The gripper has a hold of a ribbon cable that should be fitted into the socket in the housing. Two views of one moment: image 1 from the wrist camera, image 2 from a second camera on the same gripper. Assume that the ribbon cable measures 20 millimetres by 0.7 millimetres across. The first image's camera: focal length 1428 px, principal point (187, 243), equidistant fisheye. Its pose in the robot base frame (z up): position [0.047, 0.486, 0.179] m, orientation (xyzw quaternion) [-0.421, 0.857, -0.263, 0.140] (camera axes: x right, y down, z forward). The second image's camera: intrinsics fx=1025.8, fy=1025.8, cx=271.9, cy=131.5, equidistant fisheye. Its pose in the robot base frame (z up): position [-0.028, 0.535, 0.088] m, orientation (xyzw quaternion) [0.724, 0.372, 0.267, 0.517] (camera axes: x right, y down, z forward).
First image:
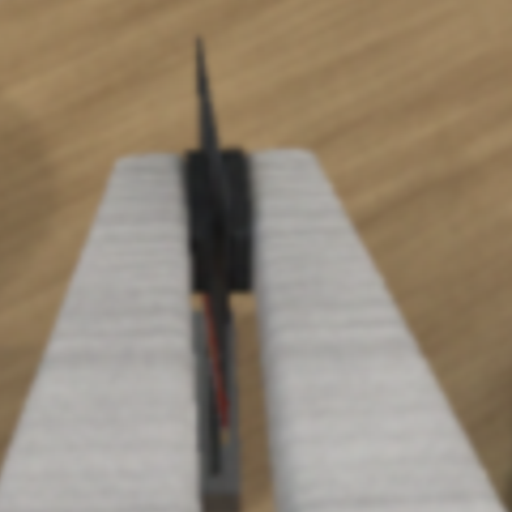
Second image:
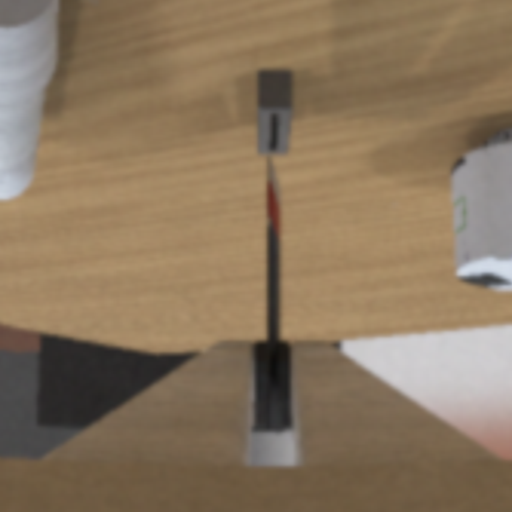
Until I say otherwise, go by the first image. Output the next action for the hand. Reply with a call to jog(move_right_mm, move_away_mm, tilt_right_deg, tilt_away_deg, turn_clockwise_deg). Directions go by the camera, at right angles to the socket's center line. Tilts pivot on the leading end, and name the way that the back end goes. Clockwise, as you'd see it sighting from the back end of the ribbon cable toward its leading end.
jog(0.0, -0.1, 0, 0, 6)
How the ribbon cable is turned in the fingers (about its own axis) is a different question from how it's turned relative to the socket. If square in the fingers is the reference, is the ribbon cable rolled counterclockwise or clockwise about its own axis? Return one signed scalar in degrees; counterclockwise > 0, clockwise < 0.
5.2
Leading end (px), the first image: (213, 366)
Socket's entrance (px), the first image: (213, 397)
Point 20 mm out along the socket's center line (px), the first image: (213, 307)
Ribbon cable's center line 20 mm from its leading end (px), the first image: (213, 269)
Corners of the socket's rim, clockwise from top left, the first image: (207, 324), (216, 323), (220, 475), (211, 475)
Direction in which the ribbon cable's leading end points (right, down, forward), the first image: [0.02, 0.57, 0.82]
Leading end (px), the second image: (274, 173)
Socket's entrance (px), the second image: (274, 134)
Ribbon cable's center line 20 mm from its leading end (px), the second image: (274, 288)
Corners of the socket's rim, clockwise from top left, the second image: (271, 114), (278, 114), (276, 151), (270, 151)
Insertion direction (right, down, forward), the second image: [0.00, -0.95, 0.32]
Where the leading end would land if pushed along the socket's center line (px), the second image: (274, 134)
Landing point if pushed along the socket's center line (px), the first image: (213, 397)
